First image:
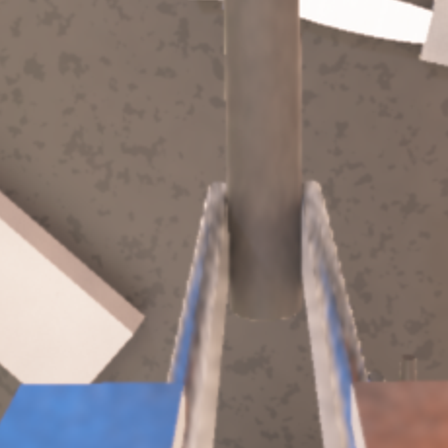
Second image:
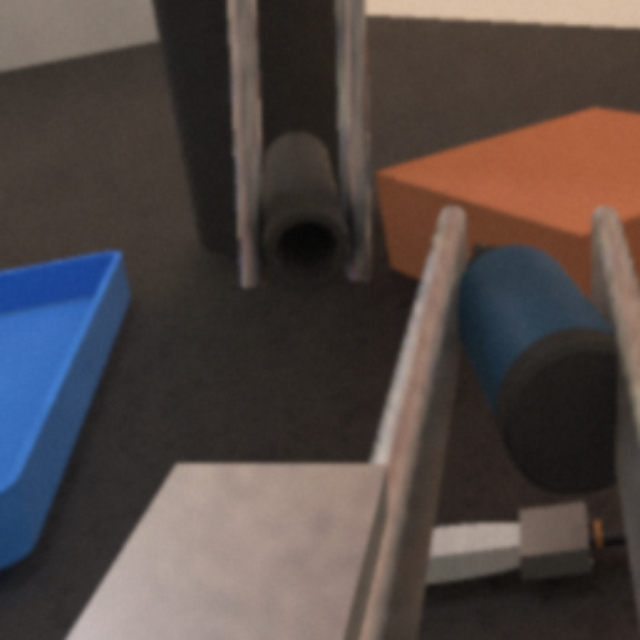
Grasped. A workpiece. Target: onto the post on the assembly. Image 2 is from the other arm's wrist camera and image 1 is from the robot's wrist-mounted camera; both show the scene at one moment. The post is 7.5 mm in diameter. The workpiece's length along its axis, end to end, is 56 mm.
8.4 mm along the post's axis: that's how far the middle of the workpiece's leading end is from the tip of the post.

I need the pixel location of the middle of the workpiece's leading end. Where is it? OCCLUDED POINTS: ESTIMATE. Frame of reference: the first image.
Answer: (266,307)
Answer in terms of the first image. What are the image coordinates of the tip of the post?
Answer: (408,357)
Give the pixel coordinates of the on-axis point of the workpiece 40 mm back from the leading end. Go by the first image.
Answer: (262,65)
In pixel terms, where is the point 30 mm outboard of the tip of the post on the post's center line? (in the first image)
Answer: (410,179)
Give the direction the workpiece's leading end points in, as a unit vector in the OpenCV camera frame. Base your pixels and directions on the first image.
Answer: [0.02, 0.99, 0.16]
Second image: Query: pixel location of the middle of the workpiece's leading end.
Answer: (307,251)
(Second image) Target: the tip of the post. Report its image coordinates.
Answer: (479,250)
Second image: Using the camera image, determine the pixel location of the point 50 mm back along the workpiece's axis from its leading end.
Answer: (297,169)
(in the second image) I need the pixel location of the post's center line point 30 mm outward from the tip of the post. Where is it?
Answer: (445,195)
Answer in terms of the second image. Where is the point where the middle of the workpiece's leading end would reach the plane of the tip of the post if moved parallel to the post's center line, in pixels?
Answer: (309,270)
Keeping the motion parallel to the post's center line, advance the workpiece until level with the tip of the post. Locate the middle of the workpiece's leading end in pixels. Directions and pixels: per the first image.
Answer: (266,355)
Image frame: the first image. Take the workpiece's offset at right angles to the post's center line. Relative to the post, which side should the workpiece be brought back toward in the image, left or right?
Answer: Right
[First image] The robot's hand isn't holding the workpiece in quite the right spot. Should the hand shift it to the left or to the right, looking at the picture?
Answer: It should shift it to the right.
